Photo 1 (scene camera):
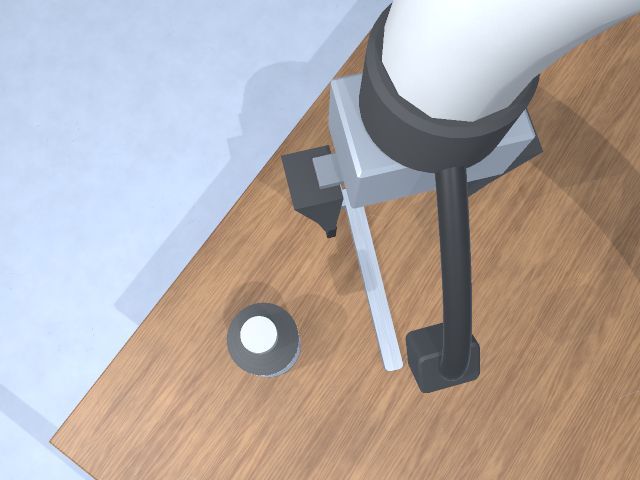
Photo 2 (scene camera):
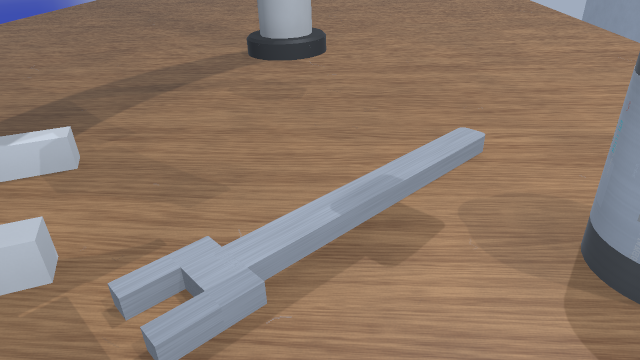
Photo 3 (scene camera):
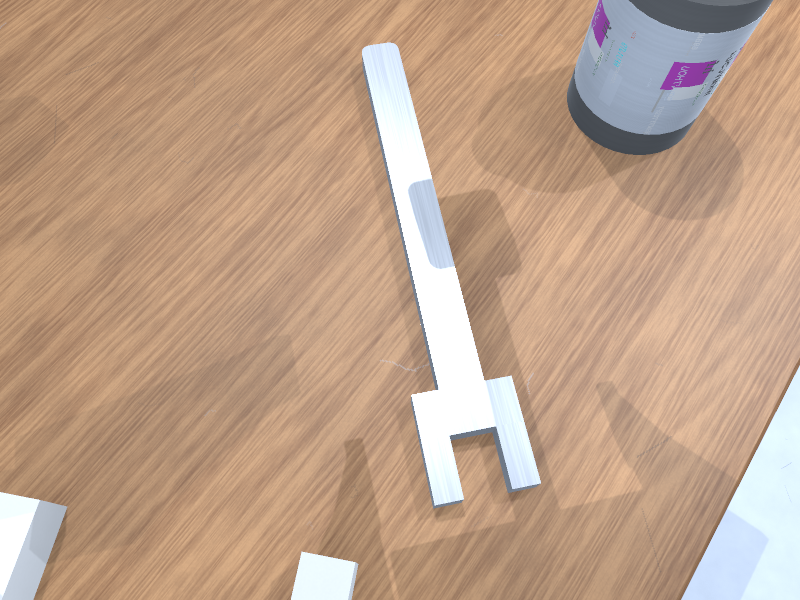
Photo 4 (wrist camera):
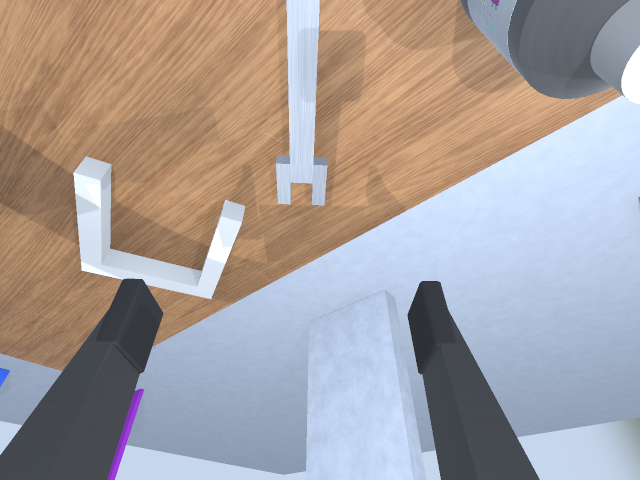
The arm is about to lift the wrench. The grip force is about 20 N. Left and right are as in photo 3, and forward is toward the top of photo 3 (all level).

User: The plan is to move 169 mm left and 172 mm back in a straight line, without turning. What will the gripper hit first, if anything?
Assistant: Nothing
